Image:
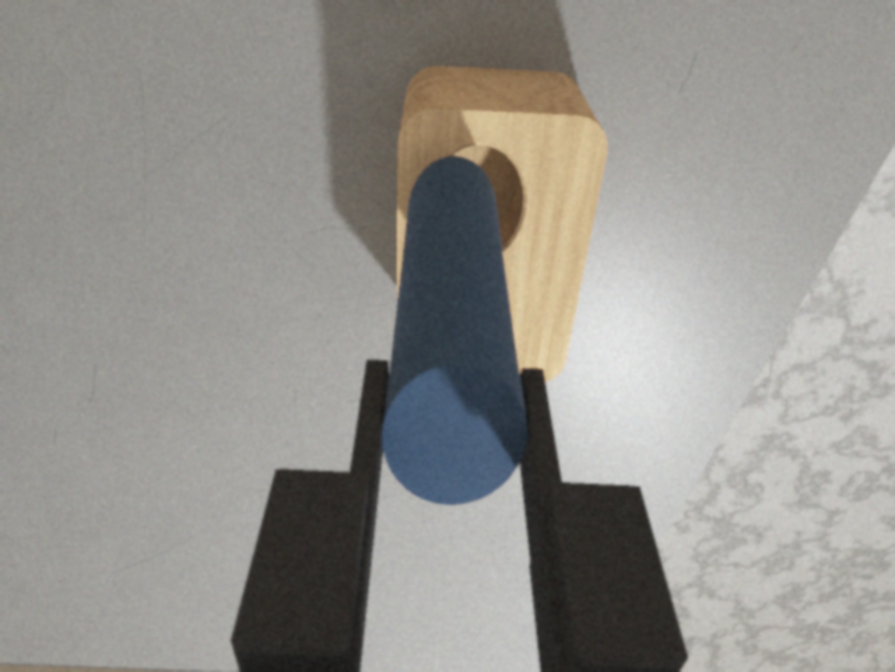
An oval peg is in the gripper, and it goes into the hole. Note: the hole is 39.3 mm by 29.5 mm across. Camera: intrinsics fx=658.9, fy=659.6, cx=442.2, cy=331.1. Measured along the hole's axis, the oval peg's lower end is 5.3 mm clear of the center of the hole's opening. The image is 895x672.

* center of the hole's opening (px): (477, 206)
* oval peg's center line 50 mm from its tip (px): (452, 301)
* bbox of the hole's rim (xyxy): [430, 146, 523, 260]
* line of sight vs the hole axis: 25°
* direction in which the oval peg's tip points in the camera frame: [0.01, -0.59, 0.81]
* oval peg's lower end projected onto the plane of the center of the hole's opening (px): (451, 206)
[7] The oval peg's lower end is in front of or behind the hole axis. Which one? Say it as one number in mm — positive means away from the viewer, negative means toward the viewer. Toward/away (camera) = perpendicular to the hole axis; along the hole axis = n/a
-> -1
